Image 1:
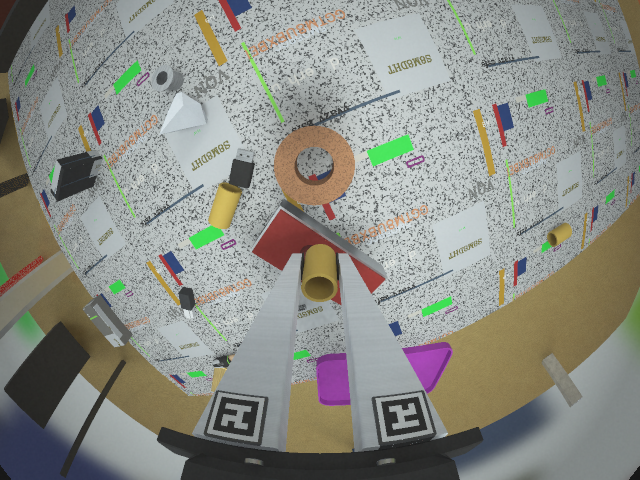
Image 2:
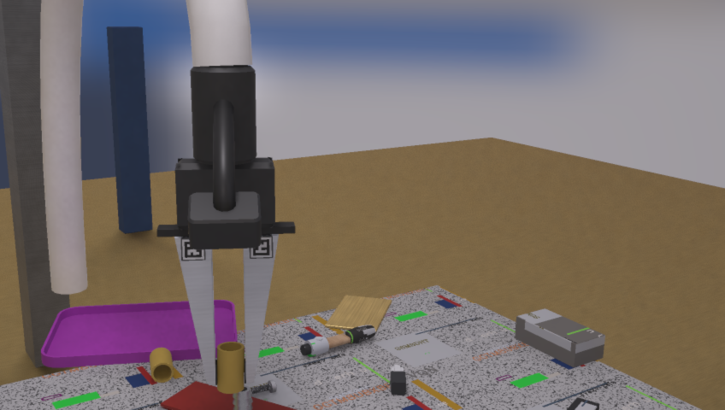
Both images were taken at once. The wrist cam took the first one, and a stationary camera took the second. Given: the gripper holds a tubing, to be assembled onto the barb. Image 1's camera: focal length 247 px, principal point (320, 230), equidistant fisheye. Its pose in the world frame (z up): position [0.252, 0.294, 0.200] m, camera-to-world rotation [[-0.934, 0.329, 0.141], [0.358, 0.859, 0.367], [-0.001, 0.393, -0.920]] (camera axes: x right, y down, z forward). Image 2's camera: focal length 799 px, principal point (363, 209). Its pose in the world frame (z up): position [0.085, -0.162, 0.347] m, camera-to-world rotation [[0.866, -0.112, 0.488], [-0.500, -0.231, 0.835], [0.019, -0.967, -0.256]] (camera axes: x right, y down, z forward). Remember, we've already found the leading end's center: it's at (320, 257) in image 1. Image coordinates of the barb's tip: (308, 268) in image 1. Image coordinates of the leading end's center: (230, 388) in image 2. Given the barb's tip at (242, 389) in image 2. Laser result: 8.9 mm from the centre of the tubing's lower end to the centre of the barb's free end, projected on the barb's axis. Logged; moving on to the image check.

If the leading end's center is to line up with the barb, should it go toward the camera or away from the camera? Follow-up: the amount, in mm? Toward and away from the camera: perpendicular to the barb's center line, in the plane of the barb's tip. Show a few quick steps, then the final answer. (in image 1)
Image 1: leading end at (320, 257), barb at (308, 268)
Image 2: leading end at (230, 388), barb at (242, 389)
Let g be the gap along the axis, d the offset away from image 1's camera, and s the offset to the right in image 1
s ≈ 8.1 mm
In image 1 it looks -8.1 mm out along the axis: 0.53 g + 0.85 d - 0.04 s = -8.1
In image 2 it looks 1.3 mm out along the axis: 0.89 g + 0.46 d + 0.02 s = 1.3
Solving: g = 8.9 mm, d = -14.7 mm
So: away, 14.7 mm
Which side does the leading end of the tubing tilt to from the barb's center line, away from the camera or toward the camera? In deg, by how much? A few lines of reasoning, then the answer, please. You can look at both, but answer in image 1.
If it were straight, the tubing would be seen about 29° from end-on
It's seen about 31° from end-on
Its back end leans 31 - 29 = 2° away from the camera, so its leading end points toward the camera
So: toward, 2°
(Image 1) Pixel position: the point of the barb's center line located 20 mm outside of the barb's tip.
(307, 284)
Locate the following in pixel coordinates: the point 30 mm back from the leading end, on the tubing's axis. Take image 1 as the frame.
(319, 284)
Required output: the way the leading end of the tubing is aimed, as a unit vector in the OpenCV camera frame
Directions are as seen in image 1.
[0.02, -0.42, 0.91]
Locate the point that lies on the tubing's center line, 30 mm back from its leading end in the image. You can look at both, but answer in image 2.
(230, 351)
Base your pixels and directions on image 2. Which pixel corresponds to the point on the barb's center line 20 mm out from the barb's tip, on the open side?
(241, 365)
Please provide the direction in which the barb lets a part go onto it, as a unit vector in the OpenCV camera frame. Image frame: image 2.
[-0.02, 0.97, 0.26]
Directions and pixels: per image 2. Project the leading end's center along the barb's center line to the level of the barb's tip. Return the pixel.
(231, 398)
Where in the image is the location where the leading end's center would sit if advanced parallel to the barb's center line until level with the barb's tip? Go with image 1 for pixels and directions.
(320, 251)
